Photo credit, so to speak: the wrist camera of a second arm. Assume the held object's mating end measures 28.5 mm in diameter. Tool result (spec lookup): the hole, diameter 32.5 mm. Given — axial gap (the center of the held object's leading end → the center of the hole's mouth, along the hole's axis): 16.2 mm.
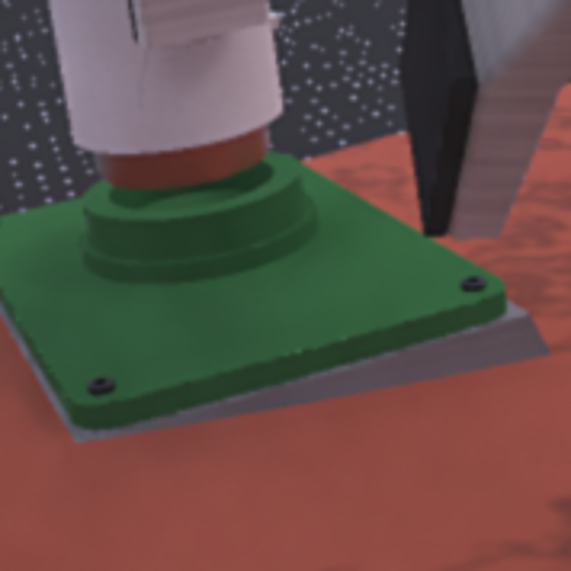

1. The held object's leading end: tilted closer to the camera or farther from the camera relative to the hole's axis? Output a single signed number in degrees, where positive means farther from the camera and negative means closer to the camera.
0
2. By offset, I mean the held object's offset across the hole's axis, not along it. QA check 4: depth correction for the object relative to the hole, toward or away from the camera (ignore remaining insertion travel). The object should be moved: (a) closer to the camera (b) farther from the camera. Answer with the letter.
b
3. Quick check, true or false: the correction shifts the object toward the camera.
False
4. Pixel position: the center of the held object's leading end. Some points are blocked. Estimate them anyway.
[184, 162]
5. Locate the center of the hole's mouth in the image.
[191, 182]
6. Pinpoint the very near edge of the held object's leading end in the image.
[188, 185]
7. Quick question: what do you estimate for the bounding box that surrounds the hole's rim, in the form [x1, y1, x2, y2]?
[108, 157, 274, 210]
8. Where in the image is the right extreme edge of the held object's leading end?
[266, 149]
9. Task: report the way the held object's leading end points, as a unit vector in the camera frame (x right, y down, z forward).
[0.15, 0.97, 0.21]
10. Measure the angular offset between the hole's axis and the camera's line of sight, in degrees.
74 degrees
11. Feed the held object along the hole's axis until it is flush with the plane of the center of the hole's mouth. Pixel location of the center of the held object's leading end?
[199, 255]
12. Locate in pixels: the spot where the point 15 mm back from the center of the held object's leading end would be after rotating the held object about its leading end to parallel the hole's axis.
[170, 73]
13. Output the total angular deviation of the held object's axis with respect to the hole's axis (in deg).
0 degrees
